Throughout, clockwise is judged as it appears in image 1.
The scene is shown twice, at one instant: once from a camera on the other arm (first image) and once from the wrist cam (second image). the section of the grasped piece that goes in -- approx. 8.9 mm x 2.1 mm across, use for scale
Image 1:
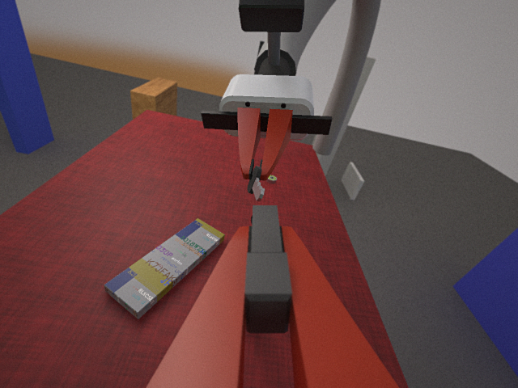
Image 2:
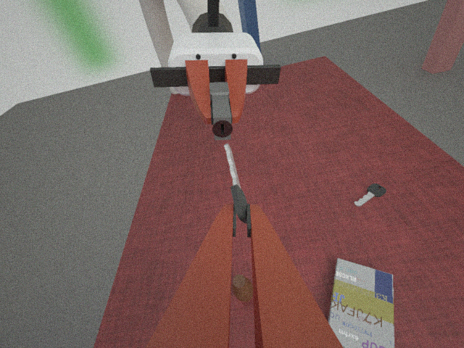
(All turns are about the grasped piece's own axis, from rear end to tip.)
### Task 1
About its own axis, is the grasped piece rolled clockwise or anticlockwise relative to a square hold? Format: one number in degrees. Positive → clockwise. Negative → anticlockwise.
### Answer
19
